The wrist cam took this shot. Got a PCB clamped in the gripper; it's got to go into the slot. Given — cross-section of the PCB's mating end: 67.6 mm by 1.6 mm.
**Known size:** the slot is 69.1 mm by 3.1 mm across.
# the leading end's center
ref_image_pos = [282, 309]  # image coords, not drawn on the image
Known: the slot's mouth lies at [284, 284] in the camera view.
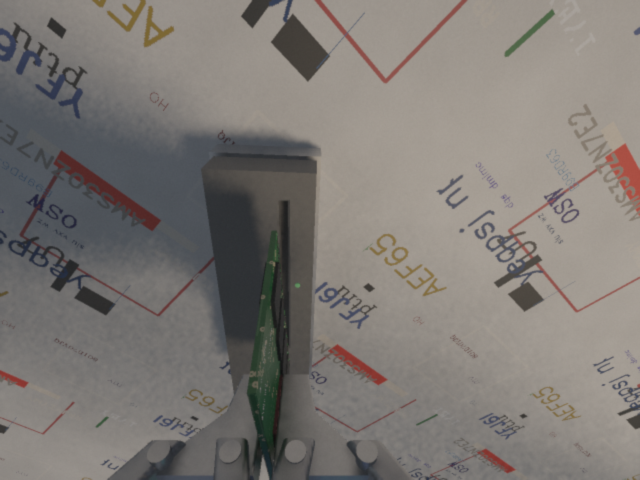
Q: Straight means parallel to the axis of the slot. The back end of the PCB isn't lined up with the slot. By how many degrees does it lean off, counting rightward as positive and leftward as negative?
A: +3°
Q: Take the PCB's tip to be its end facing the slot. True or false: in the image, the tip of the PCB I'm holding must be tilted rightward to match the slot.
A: True
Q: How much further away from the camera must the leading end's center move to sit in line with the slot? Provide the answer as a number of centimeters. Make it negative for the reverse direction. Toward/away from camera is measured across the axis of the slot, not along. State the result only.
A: -0.01
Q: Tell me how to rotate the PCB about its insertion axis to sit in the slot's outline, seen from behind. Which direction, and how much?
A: Clockwise, 2 degrees
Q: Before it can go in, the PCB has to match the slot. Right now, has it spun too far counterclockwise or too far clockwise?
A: counterclockwise
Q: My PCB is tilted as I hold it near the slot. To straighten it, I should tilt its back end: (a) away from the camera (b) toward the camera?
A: b
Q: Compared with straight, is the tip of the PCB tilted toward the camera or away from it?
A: The tip is tilted 6° toward the camera.
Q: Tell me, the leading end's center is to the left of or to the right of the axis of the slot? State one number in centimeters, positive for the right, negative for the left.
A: +0.06
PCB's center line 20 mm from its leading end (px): [278, 360]
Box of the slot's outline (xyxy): [278, 201, 289, 347]
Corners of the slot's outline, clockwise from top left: [278, 201], [287, 201], [289, 347], [281, 346]
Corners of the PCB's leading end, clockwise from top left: [271, 233], [277, 233], [289, 362], [285, 362]
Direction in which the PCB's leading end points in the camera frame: [-0.03, -0.60, 0.80]
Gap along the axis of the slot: 1.37 cm
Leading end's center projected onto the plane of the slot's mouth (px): [285, 284]
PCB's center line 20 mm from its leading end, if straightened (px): [275, 355]
